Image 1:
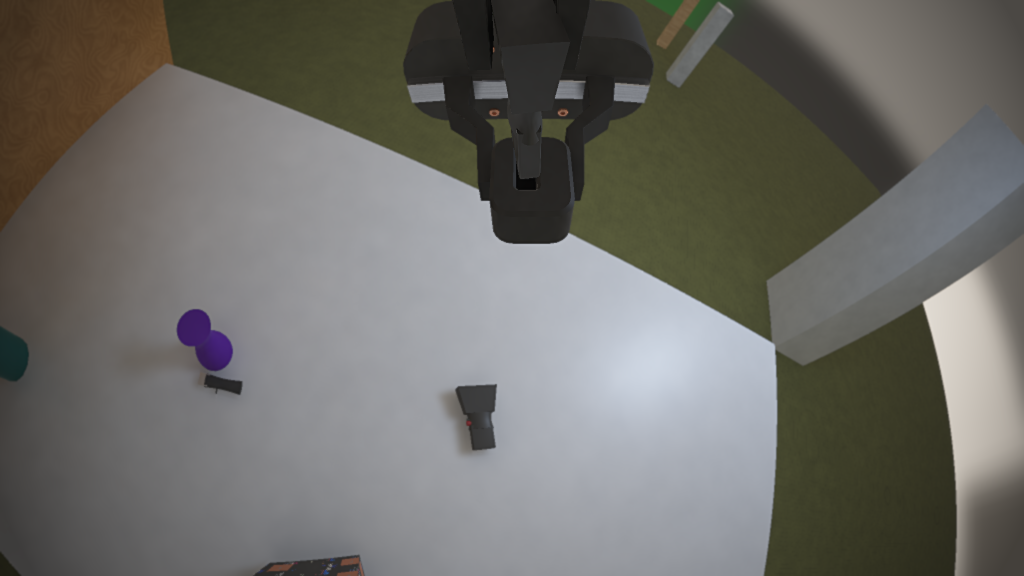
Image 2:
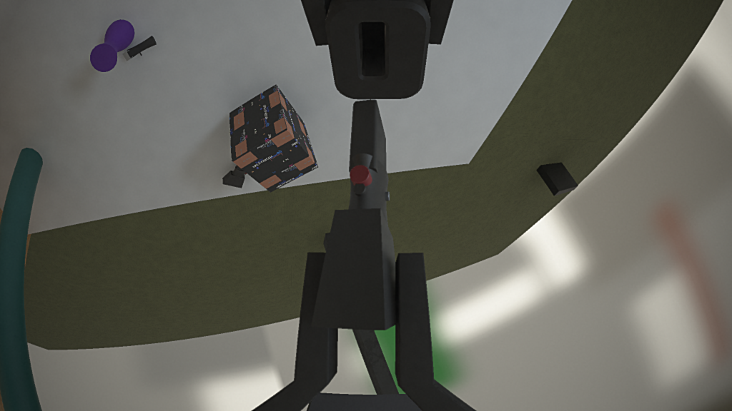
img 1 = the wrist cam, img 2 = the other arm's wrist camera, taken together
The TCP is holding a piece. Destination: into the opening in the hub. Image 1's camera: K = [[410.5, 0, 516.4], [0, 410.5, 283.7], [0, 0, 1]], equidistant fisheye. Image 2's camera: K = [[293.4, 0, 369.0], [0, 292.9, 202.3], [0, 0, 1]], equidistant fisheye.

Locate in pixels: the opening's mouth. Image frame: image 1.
(526, 166)
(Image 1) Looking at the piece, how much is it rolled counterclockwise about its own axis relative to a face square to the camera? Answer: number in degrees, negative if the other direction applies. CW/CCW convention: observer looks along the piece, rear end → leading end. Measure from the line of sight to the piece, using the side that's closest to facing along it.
7.8
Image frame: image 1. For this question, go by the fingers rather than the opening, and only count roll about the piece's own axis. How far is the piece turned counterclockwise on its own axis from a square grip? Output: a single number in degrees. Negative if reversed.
8.1
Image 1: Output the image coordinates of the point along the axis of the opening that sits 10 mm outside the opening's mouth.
(526, 146)
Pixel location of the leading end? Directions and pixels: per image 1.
(525, 154)
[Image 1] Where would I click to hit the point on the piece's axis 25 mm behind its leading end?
(524, 93)
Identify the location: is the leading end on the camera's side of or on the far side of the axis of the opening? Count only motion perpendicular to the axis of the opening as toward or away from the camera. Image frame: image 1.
camera's side
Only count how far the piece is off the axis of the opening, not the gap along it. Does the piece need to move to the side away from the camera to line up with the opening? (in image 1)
Yes
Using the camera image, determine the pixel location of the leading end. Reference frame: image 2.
(371, 120)
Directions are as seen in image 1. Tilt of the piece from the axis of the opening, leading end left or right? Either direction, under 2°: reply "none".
none
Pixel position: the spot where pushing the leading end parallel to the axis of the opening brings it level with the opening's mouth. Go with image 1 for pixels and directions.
(525, 190)
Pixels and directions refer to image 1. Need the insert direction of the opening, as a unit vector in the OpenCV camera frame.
[0.01, 0.43, 0.90]
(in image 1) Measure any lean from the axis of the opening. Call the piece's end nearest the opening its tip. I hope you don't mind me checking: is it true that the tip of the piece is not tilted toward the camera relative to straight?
Yes
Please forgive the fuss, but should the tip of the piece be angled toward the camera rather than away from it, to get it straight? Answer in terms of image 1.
Yes
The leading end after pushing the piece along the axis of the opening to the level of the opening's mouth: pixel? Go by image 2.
(371, 80)
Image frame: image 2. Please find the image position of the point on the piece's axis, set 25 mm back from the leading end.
(368, 205)
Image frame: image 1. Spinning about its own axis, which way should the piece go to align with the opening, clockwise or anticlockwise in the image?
It should go clockwise.
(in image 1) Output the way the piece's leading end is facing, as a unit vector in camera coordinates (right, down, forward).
[0.03, 0.36, 0.93]
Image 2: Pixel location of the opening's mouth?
(372, 52)
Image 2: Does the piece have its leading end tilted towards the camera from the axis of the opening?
yes
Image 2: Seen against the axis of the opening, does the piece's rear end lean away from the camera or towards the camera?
away
